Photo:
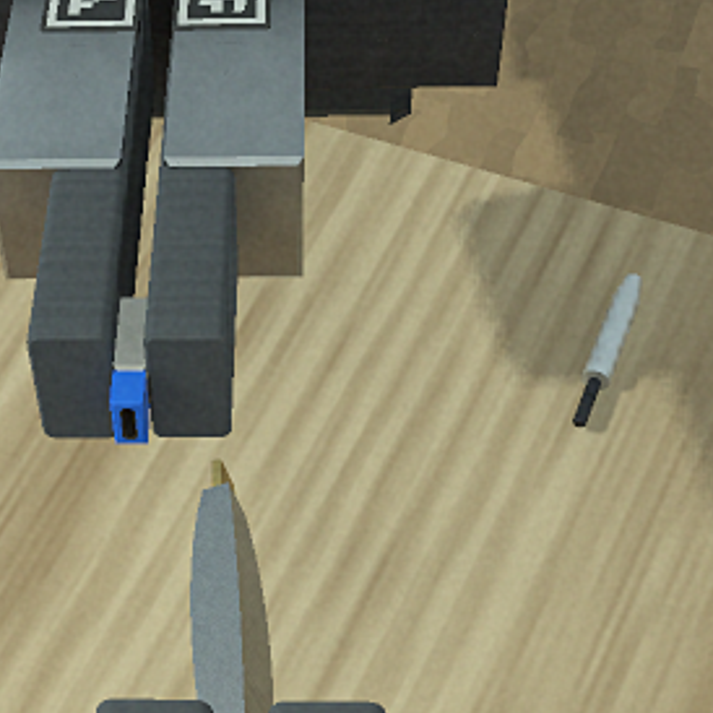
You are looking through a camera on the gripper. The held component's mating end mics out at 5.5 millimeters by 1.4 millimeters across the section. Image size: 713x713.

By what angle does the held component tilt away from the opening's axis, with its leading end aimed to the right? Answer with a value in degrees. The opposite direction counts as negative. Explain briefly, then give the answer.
Leading end at (223, 473)
30 mm back along its center line: (232, 654)
If it were straight, that would be at (214, 664)
The difference has a component of 16.8 px to the right
At about 8.62 px/mm, that's 16.8 / 8.62 = 1.9 mm
Its tail end leans asin(1.9 / 30) = 4° that way, so its leading end points to the left
Final answer: -4

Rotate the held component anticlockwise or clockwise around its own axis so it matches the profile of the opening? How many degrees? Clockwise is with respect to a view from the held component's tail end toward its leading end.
clockwise, 18°

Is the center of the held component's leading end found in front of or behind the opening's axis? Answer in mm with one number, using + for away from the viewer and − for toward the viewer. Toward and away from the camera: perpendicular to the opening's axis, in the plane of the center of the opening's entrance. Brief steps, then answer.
Leading end at (223, 473), opening at (128, 424)
Gap along the axis ≈ 27.8 mm
Pushed straight in, it lands at (229, 324)
Its miss has a component of 107.6 px toward the viewer
Scale that way ≈ 5.17 px/mm
Offset = 107.6 / 5.17 = 20.8 mm
Final answer: -20.8

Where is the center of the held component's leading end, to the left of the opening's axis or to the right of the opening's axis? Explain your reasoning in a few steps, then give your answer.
Leading end at (223, 473), opening at (128, 424)
Gap along the axis ≈ 27.8 mm
Pushed straight in, it lands at (229, 324)
Its miss has a component of 93.4 px to the right
Scale that way ≈ 6.98 px/mm
Offset = 93.4 / 6.98 = 13.4 mm
Final answer: right

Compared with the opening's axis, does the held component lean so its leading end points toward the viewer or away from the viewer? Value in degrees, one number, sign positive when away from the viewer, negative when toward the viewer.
+4

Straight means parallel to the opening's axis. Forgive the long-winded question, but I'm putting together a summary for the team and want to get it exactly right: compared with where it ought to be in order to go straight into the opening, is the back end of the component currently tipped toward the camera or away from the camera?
Toward
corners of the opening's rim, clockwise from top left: (121, 410), (132, 410), (136, 438), (125, 438)
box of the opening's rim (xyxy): [121, 410, 136, 438]
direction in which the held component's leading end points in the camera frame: [-0.03, -0.79, 0.61]
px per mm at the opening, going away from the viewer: 4.8
